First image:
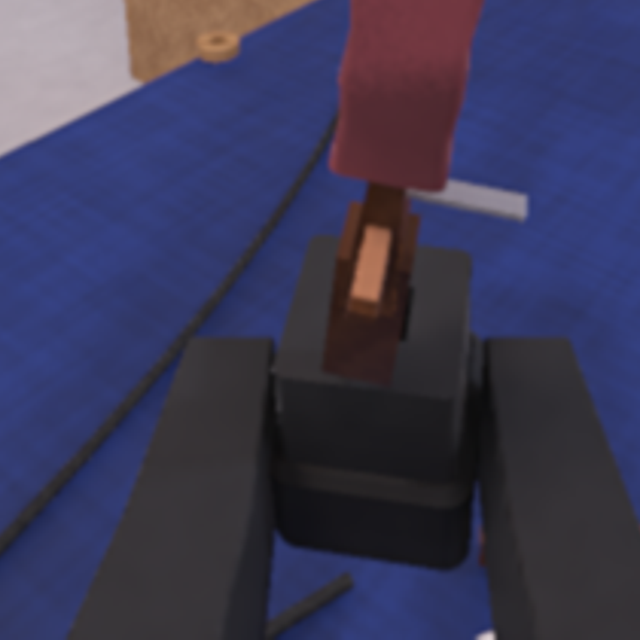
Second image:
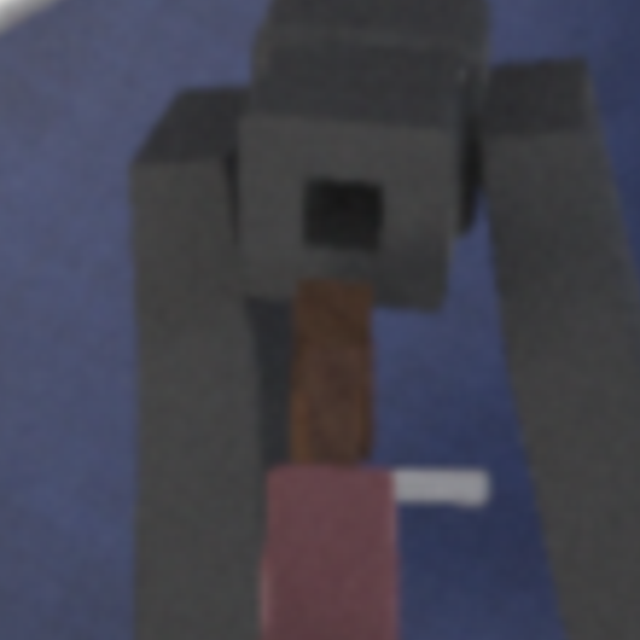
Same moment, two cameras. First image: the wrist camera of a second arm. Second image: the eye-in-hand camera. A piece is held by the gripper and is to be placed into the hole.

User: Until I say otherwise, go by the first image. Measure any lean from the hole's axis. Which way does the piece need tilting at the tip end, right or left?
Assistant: Right

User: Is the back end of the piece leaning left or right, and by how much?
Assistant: Right, 8°

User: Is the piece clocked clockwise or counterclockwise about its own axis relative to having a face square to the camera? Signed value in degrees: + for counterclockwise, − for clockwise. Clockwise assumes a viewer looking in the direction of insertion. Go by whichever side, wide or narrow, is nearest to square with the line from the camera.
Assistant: -2

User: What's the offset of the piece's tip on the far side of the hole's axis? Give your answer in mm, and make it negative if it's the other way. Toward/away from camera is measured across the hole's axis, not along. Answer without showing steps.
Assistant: -6.5

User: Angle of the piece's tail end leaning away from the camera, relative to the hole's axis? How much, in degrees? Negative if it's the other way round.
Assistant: -2

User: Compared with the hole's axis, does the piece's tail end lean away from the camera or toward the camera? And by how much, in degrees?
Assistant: toward, 2°
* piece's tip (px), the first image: x=361, y=350
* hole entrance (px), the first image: x=377, y=309
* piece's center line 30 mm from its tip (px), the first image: x=406, y=73
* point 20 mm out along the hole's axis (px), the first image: x=371, y=141
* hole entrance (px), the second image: x=343, y=214
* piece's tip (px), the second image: x=333, y=311
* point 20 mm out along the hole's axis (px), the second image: x=301, y=371
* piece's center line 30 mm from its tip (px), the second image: x=330, y=595
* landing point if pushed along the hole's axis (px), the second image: x=339, y=290
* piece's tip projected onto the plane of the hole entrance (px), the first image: x=362, y=373

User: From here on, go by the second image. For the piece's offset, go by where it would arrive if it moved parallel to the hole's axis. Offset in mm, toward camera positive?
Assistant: -6.6 mm

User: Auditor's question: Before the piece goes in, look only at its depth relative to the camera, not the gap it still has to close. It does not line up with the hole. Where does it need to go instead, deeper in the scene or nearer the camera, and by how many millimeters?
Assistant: Nearer the camera, 6.6 mm
